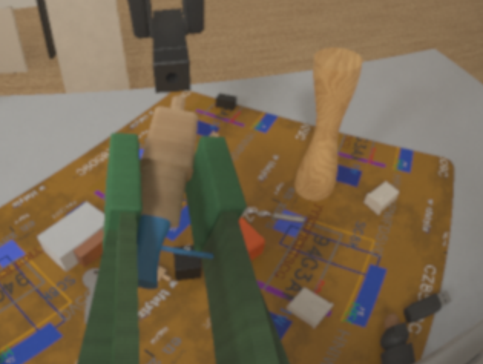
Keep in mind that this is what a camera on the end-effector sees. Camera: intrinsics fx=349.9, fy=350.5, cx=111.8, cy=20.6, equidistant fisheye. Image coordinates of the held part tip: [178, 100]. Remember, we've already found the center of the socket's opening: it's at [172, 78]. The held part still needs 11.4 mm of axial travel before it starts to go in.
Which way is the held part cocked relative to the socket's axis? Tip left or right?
right
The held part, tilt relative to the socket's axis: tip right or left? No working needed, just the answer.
right
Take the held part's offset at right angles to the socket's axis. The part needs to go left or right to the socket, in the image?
Left
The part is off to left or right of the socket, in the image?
Right
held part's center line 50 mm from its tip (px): [141, 274]
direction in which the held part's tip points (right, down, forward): [0.26, -0.43, 0.87]
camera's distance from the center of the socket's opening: 10.5 cm
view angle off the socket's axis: 34°
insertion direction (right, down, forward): [0.11, -0.42, 0.90]
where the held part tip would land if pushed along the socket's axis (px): [176, 77]
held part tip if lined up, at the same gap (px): [173, 101]
